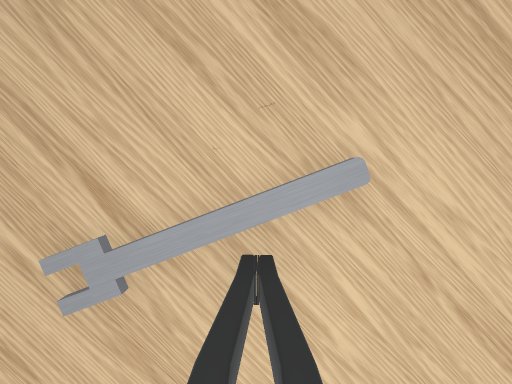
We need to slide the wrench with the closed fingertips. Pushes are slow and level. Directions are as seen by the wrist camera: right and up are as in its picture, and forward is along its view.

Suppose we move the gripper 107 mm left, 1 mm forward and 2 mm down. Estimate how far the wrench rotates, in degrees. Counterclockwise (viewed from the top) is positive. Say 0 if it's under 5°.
-14

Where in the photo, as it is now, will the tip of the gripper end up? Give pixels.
(72, 273)
